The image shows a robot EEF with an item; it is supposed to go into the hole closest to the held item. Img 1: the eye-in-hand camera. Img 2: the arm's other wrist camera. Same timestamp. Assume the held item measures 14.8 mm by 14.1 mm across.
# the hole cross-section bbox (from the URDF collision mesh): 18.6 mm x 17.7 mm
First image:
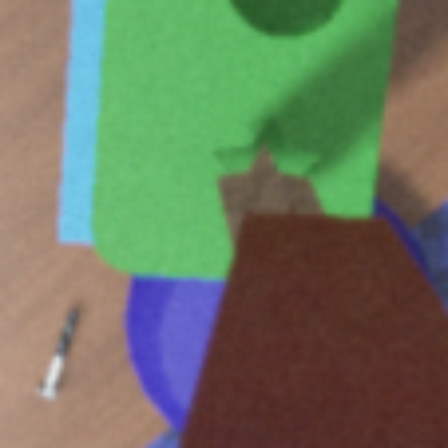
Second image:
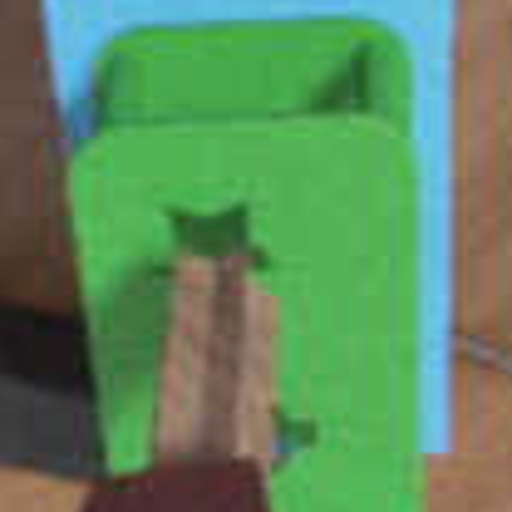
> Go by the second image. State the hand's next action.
Turn the item 3.2° clockwise, as seen from its tail end. Move the item 1.6 mm to the left and 0.7 mm further from the camera. Then slide it straight in.
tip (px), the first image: [262, 192]
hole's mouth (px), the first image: [267, 172]
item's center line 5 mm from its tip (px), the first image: [265, 202]
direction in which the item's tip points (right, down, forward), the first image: [-0.11, -0.29, 0.95]
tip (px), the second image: [219, 289]
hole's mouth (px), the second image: [210, 251]
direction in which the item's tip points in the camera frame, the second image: [0.06, -0.62, 0.78]
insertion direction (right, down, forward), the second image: [0.06, -0.62, 0.78]
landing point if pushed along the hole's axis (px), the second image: [223, 247]
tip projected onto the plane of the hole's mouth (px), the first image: [256, 174]
